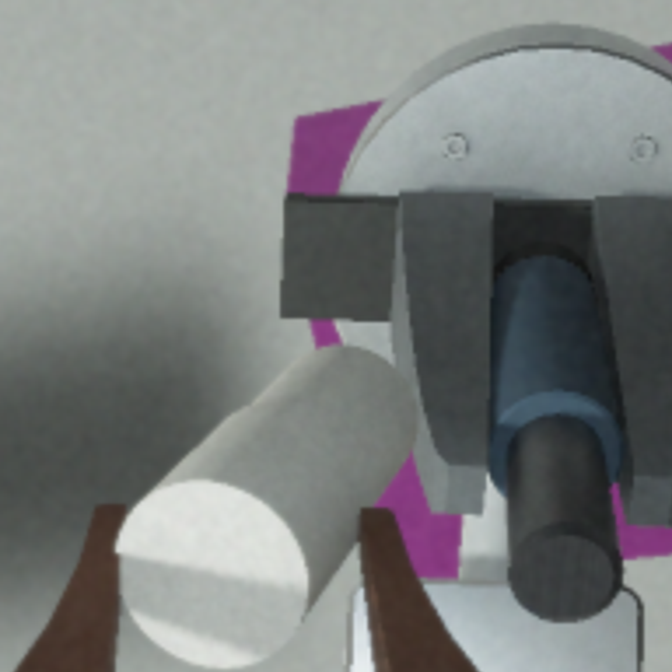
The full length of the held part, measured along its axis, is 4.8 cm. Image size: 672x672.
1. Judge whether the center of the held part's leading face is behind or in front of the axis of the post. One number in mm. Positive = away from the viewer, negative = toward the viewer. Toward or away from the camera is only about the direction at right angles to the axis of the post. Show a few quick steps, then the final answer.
Leading end at (344, 416), post at (565, 577)
Gap along the axis ≈ 1.7 mm
Pushed straight on, it lands at (345, 411)
Its miss has a component of 160.0 px toward the viewer
Scale that way ≈ 7.95 px/mm
Offset = 160.0 / 7.95 = 20.1 mm
Answer: -20.1
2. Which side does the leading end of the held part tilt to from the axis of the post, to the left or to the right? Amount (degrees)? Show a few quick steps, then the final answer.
Leading end at (344, 416)
30 mm back along its center line: (267, 507)
If it were straight, that would be at (323, 511)
The difference has a component of 56.6 px to the left
At about 9.9 px/mm, that's 56.6 / 9.9 = 5.7 mm
Its tail end leans asin(5.7 / 30) = 11° that way, so its leading end points to the right
Answer: right, 11°
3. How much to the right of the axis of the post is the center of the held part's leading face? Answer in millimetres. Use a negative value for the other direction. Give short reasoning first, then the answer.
Leading end at (344, 416), post at (565, 577)
Gap along the axis ≈ 1.7 mm
Pushed straight on, it lands at (345, 411)
Its miss has a component of 227.1 px to the left
Scale that way ≈ 8.78 px/mm
Offset = 227.1 / 8.78 = 25.9 mm
Answer: -25.9
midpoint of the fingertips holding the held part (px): (241, 521)
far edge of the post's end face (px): (562, 618)
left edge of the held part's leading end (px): (272, 411)
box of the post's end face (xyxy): [518, 535, 613, 618]
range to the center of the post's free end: 22.1 cm
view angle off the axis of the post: 24°
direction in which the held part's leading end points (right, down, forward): [0.42, -0.40, 0.81]
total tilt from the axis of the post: 11°
